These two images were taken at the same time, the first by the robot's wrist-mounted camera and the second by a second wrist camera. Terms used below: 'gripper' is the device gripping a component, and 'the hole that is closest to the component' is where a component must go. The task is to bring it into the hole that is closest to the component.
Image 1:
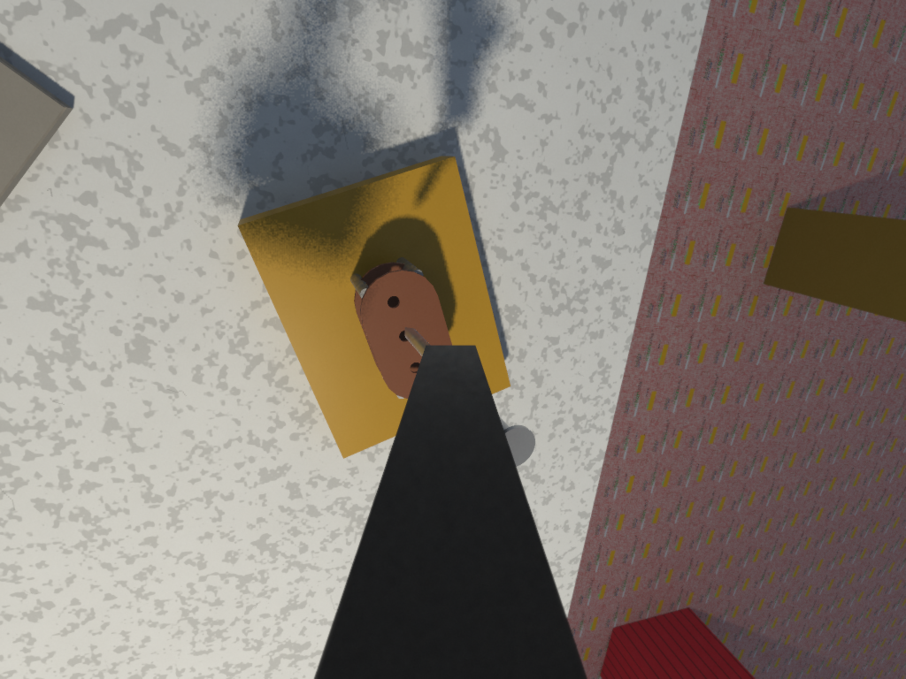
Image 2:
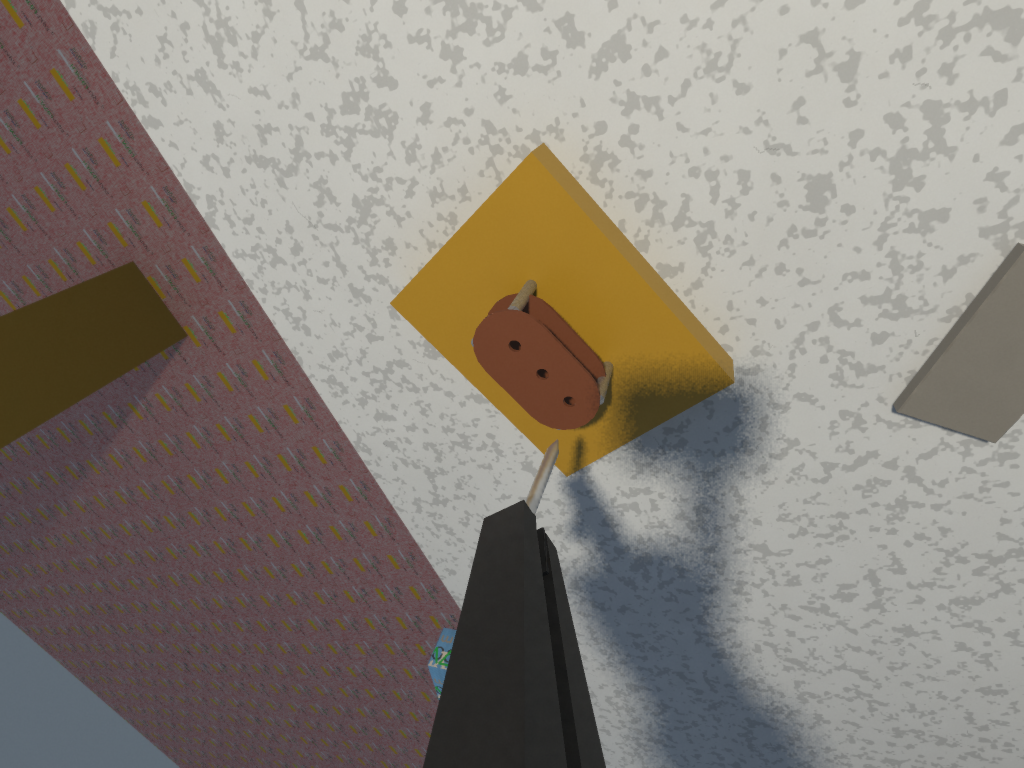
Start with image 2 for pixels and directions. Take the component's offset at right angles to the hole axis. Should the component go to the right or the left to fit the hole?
It should go to the left.
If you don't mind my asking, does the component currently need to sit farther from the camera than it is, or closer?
farther
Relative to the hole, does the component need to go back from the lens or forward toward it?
Back from the lens, 3 mm.
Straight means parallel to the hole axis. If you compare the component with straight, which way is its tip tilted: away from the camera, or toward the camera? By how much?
Toward the camera, 2 degrees
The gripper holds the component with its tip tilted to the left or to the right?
The tip is tilted to the right.
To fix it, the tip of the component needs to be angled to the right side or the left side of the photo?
It needs to be angled to the left side.
